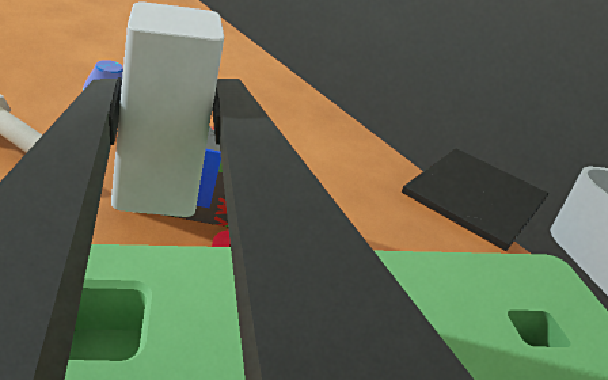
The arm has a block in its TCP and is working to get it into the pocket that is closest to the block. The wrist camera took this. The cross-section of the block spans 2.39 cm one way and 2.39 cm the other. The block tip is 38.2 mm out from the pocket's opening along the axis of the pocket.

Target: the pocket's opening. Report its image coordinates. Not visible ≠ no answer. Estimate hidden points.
[97, 316]
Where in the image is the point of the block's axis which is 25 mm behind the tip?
[164, 114]
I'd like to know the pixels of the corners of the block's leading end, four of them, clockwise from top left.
[118, 163], [193, 171], [195, 218], [109, 210]
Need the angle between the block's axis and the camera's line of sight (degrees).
55
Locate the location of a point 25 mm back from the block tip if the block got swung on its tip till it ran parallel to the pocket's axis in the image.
[152, 113]
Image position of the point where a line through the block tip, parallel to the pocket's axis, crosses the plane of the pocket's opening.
[157, 289]
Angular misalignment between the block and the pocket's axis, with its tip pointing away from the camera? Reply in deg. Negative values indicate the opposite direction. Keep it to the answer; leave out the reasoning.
1
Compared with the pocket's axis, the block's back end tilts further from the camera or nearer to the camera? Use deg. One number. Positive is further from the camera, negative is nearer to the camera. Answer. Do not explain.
-1
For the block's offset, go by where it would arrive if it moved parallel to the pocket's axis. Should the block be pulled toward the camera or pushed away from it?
pulled
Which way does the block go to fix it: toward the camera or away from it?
Toward the camera, 9 mm.
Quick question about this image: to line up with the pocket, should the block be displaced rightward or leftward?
It should be displaced leftward.
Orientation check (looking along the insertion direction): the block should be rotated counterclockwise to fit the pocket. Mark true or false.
False
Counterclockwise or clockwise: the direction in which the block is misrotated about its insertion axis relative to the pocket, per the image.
counterclockwise
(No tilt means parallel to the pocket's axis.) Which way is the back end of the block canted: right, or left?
It's canted right.
